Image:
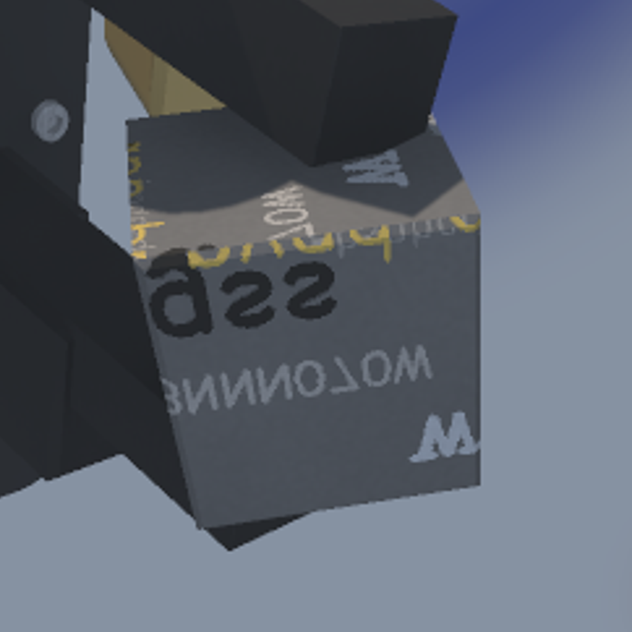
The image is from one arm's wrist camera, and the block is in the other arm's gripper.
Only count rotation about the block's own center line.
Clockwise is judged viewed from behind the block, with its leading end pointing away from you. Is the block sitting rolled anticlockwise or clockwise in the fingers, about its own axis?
Clockwise

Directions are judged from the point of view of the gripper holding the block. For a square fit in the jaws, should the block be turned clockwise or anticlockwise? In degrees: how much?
Anticlockwise, 18°

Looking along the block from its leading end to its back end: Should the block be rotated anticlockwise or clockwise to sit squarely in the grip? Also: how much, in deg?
Clockwise, 18°
